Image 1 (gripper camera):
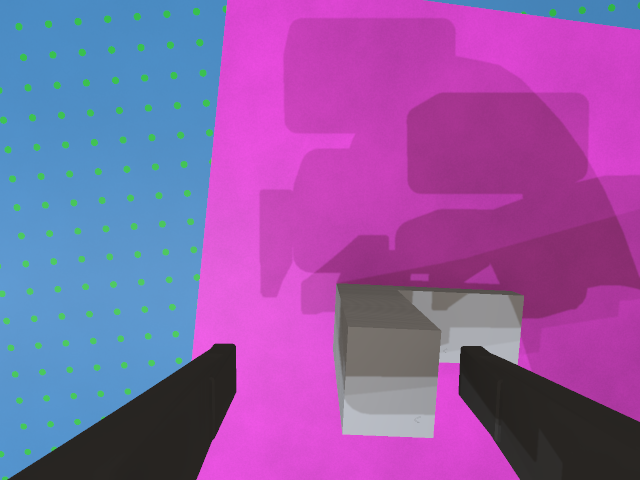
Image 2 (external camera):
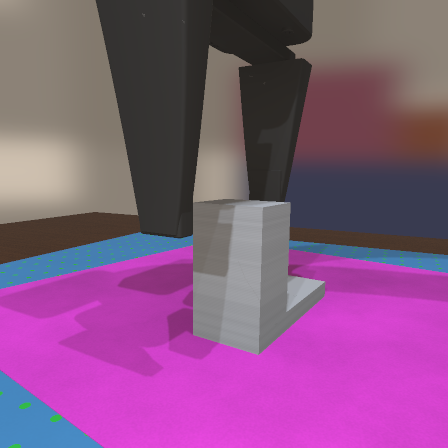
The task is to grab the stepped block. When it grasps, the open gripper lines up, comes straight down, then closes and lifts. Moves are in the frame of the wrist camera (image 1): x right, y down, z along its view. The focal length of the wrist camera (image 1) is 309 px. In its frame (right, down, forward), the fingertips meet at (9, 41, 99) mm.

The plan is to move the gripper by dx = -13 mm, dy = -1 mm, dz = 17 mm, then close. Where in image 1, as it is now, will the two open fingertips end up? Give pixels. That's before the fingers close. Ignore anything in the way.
(214, 347) and (404, 349)

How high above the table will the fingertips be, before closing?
36 mm

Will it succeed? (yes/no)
no
